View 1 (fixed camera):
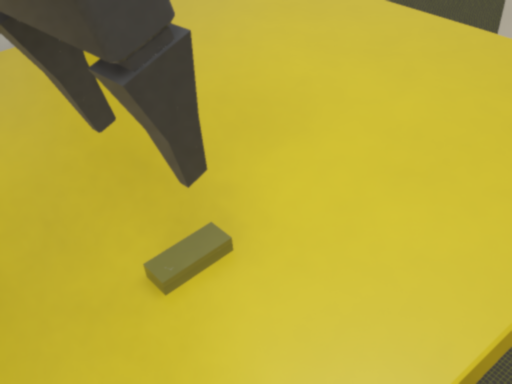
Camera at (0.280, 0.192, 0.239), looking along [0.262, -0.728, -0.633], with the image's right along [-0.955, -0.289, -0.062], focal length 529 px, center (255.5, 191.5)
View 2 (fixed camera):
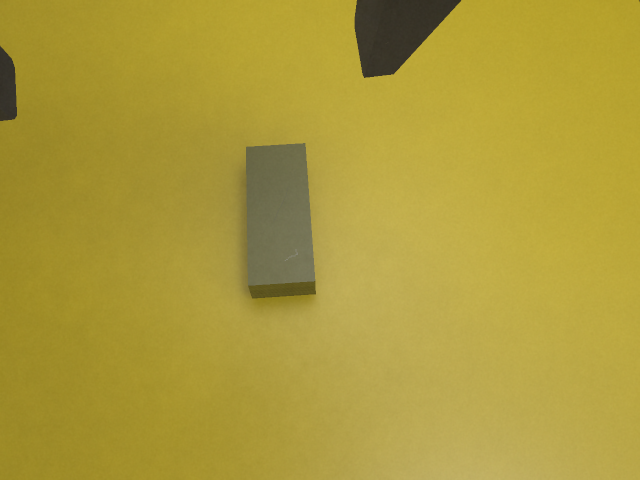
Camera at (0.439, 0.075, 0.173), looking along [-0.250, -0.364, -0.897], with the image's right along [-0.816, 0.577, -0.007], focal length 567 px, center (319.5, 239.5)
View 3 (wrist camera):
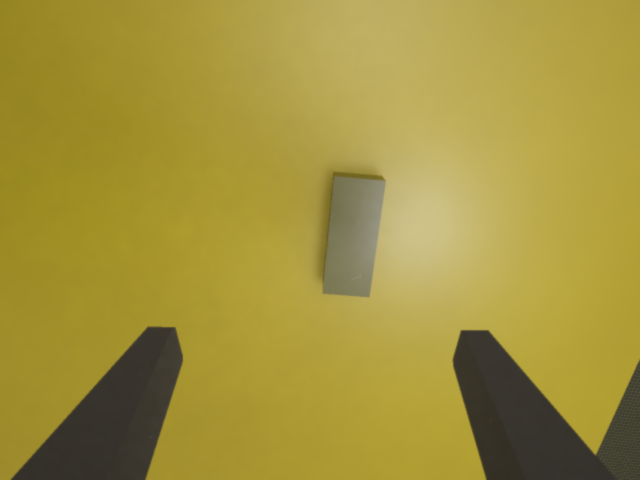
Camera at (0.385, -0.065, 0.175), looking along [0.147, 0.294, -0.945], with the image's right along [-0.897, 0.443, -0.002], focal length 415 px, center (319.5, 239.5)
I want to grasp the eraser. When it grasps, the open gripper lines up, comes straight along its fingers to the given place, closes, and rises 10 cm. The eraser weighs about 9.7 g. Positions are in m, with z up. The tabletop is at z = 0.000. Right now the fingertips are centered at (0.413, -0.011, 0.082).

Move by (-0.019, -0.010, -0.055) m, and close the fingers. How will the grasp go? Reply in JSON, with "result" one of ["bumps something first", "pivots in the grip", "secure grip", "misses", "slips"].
{"result": "misses"}

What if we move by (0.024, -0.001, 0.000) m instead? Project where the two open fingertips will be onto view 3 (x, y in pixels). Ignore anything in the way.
(101, 374) and (370, 377)
